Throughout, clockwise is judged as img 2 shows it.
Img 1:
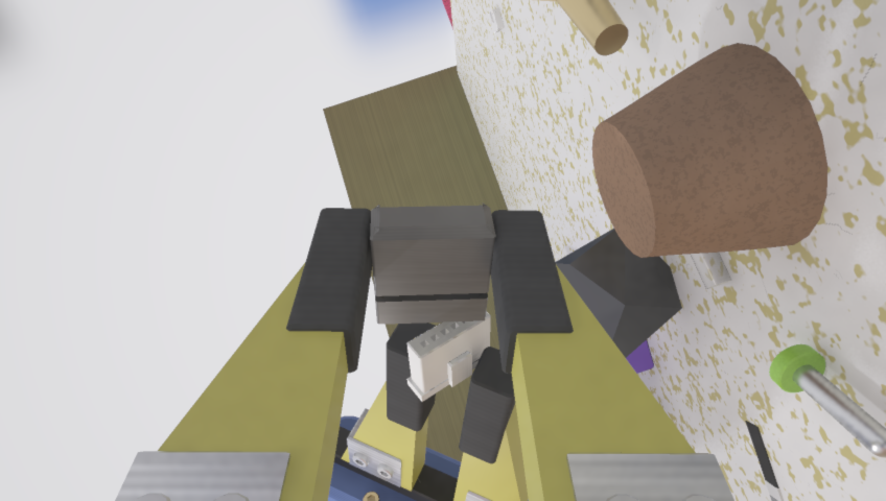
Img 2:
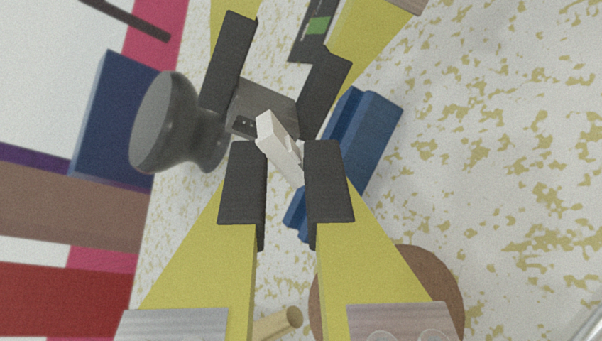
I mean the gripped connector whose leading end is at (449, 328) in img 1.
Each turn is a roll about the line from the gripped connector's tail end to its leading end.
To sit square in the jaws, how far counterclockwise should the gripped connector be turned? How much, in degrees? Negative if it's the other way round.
-31
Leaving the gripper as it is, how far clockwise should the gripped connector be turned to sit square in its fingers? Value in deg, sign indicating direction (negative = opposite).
31
